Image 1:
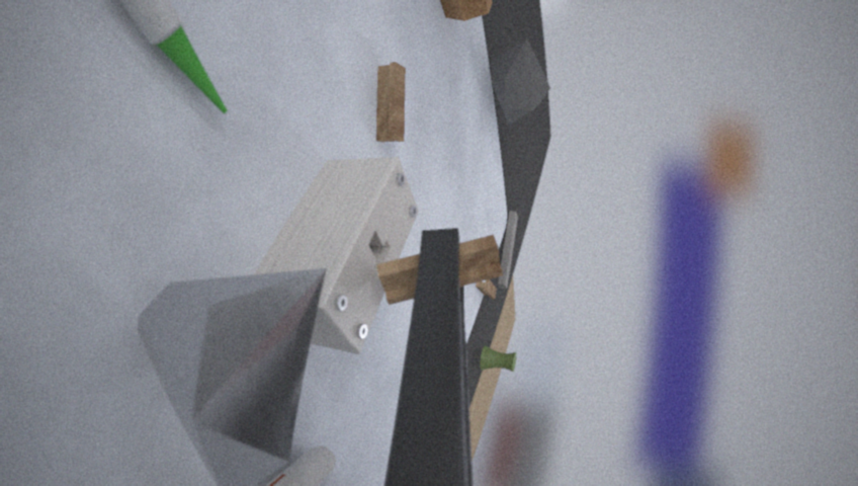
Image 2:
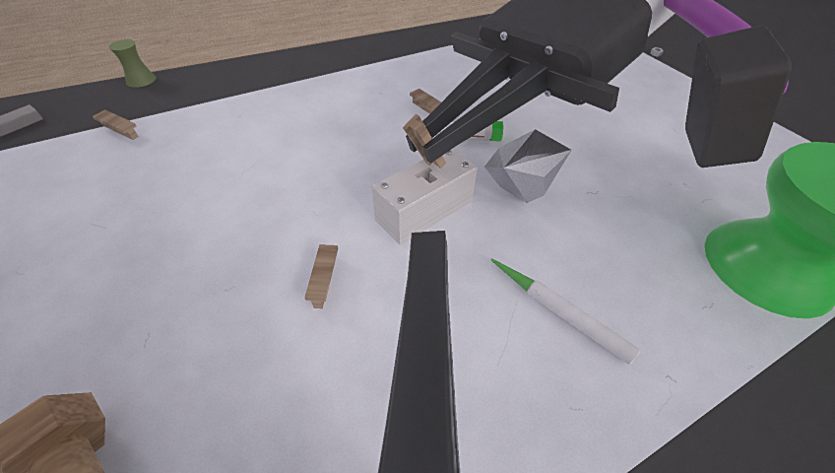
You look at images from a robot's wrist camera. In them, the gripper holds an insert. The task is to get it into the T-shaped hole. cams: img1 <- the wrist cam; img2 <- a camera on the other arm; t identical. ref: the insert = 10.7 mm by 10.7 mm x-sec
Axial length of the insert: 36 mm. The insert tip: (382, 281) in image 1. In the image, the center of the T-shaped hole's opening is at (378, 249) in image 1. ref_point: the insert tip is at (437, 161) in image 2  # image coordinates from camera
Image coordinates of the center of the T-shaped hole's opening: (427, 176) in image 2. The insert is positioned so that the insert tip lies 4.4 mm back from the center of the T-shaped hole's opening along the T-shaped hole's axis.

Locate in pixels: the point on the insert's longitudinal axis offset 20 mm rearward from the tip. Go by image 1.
(445, 265)
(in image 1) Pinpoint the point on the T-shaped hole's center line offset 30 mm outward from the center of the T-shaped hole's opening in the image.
(469, 256)
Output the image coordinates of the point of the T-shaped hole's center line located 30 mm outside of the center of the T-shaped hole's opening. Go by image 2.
(429, 134)
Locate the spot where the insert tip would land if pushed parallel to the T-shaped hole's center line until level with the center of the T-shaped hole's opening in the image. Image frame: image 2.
(437, 167)
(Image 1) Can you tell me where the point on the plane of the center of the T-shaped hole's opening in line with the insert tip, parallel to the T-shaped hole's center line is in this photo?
(369, 280)
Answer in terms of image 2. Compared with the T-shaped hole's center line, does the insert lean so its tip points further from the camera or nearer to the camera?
Further
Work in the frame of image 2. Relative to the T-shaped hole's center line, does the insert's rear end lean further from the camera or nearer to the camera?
Nearer
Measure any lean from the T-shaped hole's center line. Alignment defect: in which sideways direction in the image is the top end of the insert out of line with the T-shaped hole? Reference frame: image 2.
Left
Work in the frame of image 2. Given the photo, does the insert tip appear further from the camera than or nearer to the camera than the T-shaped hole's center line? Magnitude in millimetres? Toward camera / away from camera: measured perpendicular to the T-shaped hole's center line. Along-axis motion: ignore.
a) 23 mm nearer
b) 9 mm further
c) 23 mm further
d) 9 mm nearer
b
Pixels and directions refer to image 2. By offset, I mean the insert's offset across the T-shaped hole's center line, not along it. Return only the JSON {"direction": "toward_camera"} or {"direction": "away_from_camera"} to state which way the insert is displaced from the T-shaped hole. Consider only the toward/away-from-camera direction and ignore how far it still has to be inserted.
{"direction": "away_from_camera"}
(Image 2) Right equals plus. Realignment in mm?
-6 mm
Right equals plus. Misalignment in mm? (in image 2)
6 mm
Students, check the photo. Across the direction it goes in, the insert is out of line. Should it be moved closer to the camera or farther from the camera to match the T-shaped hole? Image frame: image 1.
Farther
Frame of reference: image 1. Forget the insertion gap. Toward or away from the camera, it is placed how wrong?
Too much toward the camera
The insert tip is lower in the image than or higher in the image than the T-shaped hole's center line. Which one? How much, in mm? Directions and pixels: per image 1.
10 mm lower
